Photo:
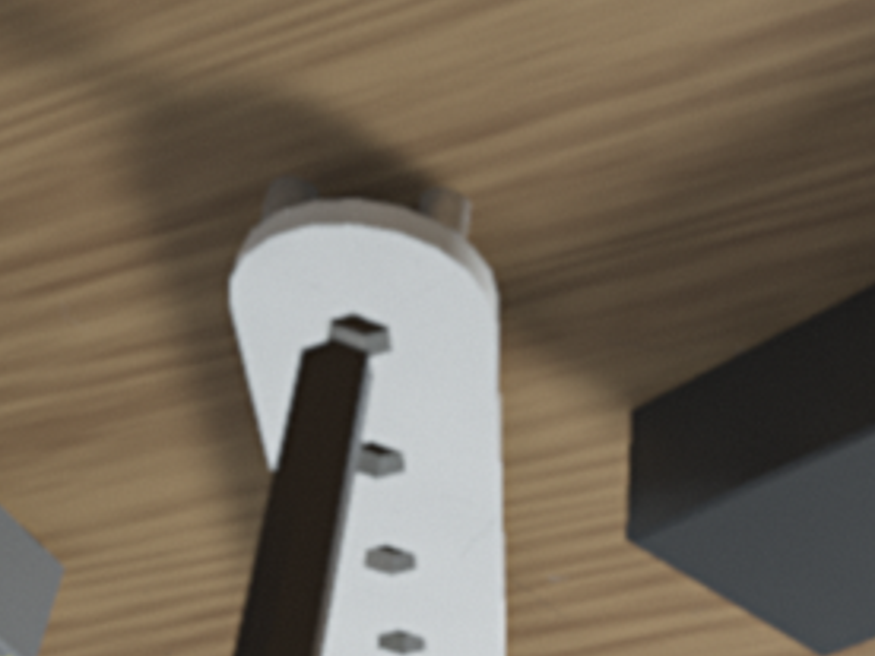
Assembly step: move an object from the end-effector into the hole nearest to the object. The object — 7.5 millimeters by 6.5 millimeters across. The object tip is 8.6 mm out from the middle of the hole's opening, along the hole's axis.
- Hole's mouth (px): [356, 337]
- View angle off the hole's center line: 52 degrees
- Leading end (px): [338, 358]
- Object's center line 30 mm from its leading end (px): [281, 642]
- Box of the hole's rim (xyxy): [320, 312, 392, 360]
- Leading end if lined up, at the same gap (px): [343, 404]
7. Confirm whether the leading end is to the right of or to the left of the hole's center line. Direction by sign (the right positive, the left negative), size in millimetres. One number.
-1
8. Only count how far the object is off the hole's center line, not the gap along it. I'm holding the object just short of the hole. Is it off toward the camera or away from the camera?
It's off toward the camera.
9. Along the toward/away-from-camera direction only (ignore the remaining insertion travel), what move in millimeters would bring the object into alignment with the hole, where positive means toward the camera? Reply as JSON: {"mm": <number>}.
{"mm": -7}
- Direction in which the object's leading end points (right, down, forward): [0.01, -0.79, 0.61]
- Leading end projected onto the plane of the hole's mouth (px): [352, 290]
